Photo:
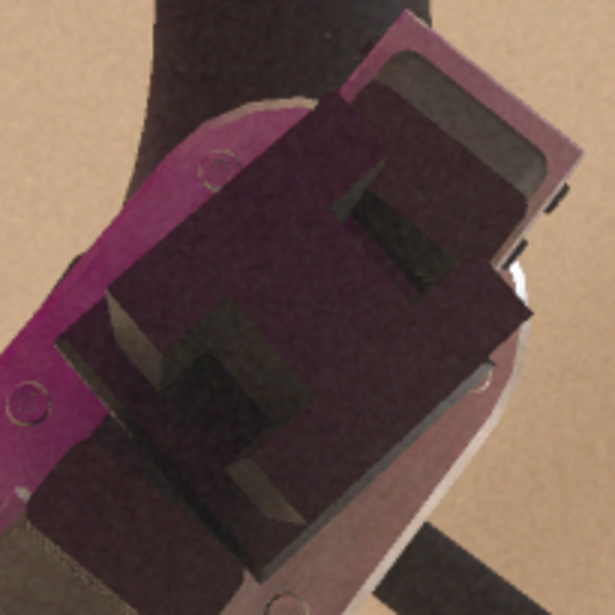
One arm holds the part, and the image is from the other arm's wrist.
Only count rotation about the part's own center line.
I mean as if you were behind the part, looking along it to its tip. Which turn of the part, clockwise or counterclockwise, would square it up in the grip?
Clockwise
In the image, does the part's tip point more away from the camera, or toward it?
Toward
